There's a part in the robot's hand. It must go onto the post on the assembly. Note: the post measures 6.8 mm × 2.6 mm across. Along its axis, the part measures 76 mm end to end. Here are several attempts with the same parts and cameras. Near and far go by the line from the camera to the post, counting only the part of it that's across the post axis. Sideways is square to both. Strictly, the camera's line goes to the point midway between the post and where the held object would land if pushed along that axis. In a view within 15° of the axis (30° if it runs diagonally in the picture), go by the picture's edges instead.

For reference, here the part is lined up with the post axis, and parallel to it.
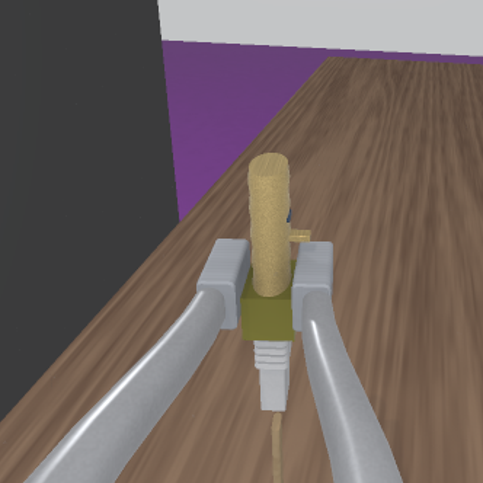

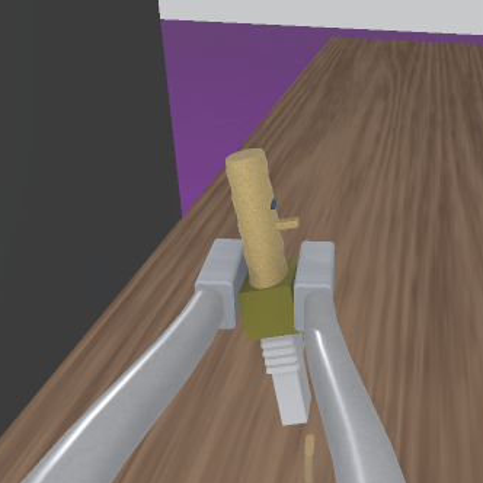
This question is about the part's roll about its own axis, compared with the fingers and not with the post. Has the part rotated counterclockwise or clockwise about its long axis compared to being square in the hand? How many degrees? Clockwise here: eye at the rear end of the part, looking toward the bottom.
1° clockwise
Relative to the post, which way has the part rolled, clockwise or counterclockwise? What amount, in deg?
0°
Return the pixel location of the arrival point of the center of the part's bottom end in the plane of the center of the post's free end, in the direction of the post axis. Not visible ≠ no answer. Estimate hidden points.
[297, 433]
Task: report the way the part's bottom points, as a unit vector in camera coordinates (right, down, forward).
[0.17, 0.97, 0.17]
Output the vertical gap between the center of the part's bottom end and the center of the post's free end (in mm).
8.9

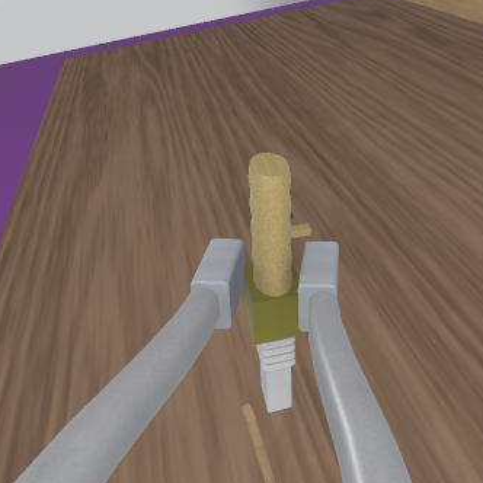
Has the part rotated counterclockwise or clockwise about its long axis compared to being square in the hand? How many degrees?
20° counterclockwise
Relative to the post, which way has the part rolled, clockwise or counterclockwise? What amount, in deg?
10° clockwise
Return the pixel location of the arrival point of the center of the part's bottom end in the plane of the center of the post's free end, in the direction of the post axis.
[276, 397]
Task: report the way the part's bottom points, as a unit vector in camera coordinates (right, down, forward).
[-0.02, 0.94, 0.35]
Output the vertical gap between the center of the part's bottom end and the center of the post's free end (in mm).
0.9
